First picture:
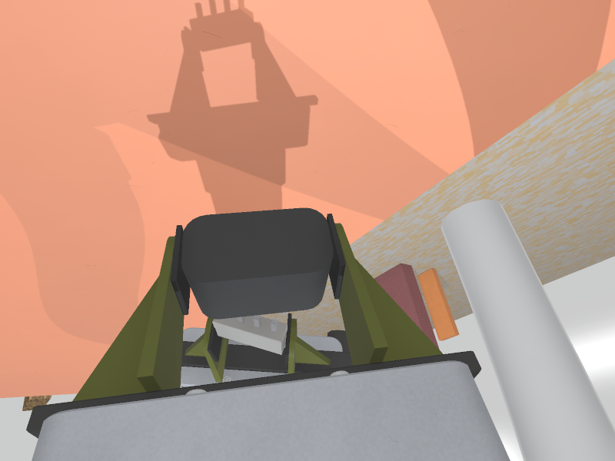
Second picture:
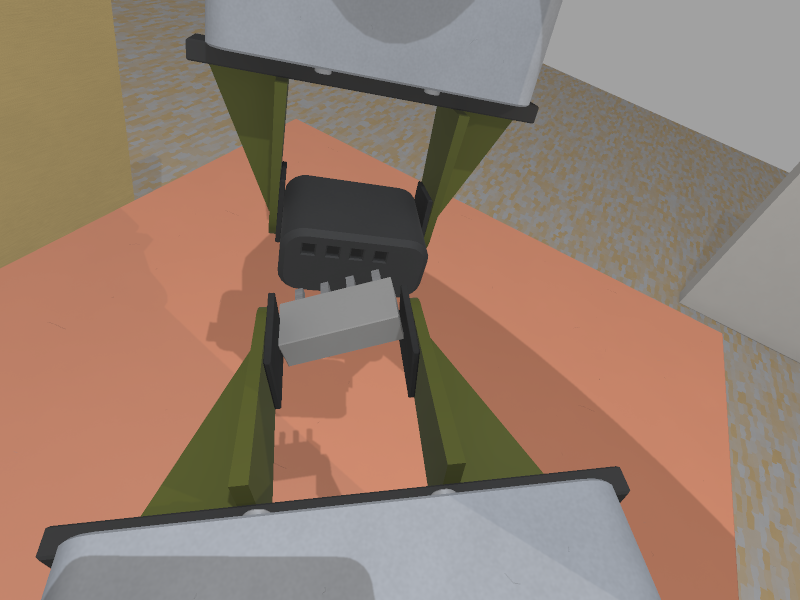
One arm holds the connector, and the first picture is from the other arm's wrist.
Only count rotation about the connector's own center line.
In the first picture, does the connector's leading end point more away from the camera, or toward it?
toward
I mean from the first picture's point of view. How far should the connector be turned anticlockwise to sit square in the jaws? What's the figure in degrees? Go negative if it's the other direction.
13
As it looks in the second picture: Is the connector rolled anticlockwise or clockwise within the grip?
anticlockwise
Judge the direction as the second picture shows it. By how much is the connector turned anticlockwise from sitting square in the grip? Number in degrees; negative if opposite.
13
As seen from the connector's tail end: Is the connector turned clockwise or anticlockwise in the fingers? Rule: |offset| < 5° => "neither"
anticlockwise
